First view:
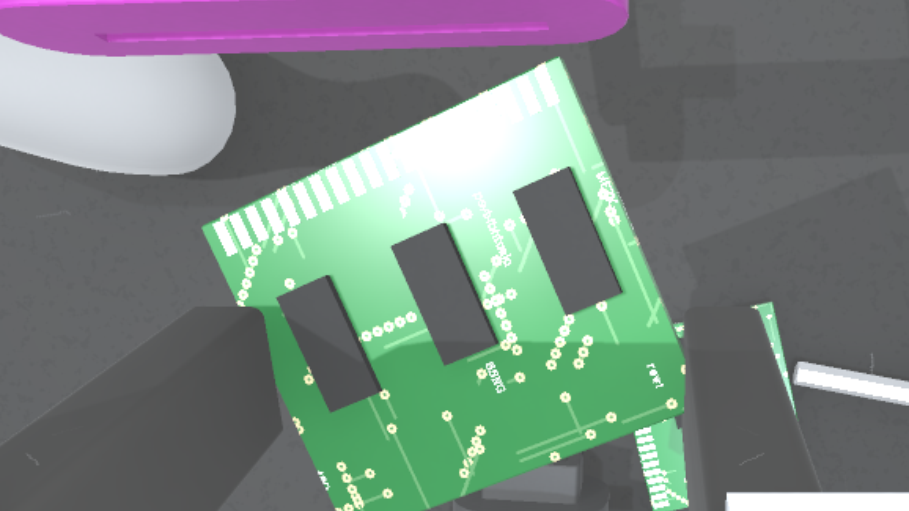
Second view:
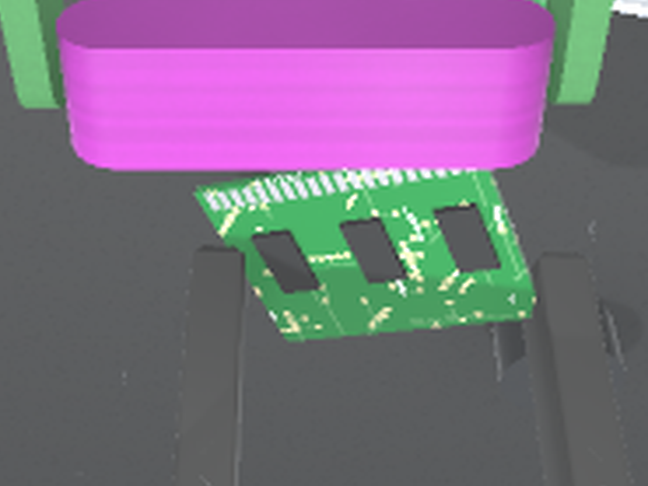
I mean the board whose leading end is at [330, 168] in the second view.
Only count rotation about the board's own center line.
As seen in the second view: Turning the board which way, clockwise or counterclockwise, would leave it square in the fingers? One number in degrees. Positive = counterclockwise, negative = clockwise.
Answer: 9

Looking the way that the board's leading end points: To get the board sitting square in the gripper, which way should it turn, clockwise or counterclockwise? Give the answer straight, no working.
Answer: Clockwise
